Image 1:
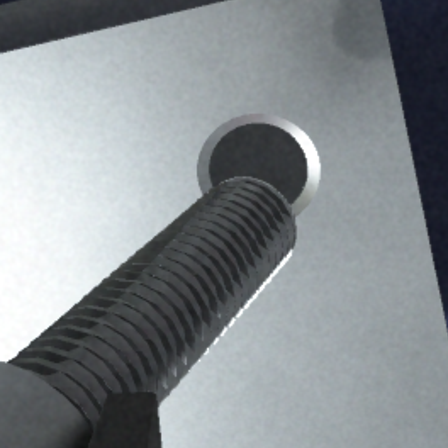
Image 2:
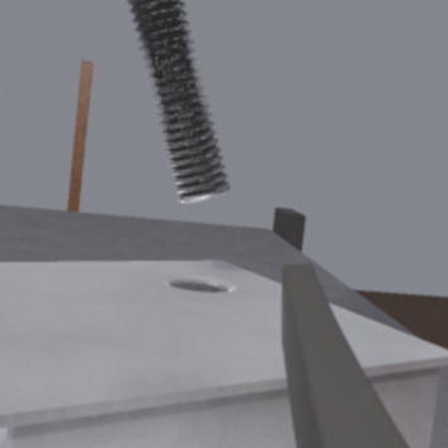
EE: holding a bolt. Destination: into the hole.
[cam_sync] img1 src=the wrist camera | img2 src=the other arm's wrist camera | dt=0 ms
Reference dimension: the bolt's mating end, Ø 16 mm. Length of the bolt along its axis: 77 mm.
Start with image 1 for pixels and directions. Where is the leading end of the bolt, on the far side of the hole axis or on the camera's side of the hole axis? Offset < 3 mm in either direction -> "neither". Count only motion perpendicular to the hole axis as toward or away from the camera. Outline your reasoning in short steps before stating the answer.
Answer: Image 1: tip at x=250, y=223, hole at x=258, y=172
Image 2: tip at x=204, y=196, hole at x=199, y=283
Let g be the gap along the axis, d the offset away from image 1's camera, and s the offset to the right in image 1
s ≈ -0.9 mm
In image 1 it looks 7.8 mm out along the axis: 0.36 g + 0.93 d + 0.01 s = 7.8
In image 2 it looks 24.5 mm out along the axis: 0.98 g - 0.21 d + 0.06 s = 24.5
Solving: g = 24.8 mm, d = -1.2 mm
=> neither
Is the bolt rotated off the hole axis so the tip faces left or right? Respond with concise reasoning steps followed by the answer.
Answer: Tip at x=250, y=223
50 mm back along its center line: x=85, y=386
If it were straight, that would be at x=240, y=407
The difference has a component of 158.3 px left
At about 9.03 px/mm, that's 158.3 / 9.03 = 17.5 mm
Its tail end leans asin(17.5 / 50) = 20° that way, so its tip points right
=> Right
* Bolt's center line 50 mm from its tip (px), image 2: x=161, y=20
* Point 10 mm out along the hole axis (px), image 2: x=203, y=248
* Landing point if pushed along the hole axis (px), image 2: x=195, y=281
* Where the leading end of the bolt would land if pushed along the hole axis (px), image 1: x=253, y=165
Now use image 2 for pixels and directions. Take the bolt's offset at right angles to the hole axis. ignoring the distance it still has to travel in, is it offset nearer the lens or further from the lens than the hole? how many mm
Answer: further from the lens, 1.0 mm
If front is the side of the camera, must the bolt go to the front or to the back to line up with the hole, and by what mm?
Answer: To the front, 1.0 mm.
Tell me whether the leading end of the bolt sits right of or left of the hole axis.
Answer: Left
